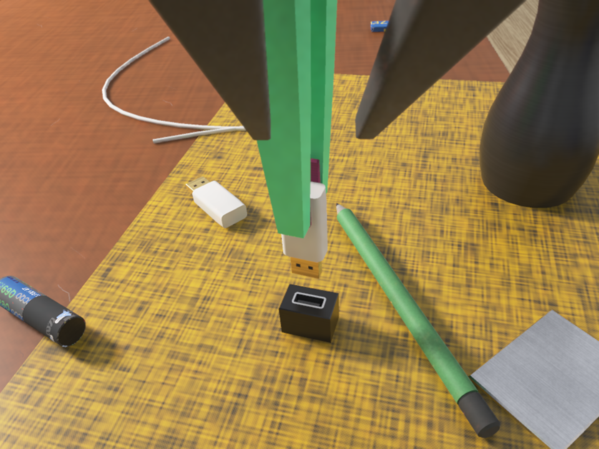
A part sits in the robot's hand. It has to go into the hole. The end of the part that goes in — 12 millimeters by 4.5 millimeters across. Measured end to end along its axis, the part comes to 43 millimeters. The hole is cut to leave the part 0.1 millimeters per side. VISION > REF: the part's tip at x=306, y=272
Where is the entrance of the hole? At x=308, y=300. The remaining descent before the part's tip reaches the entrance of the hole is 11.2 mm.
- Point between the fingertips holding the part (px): x=303, y=214
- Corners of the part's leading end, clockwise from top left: x=295, y=265, x=322, y=271, x=318, y=279, x=291, y=273
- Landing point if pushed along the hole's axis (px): x=308, y=290
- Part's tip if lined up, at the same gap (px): x=307, y=282
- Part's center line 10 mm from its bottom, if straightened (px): x=305, y=255

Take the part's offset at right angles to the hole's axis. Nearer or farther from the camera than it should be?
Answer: farther
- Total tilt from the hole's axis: 0 deg
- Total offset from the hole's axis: 5.4 mm
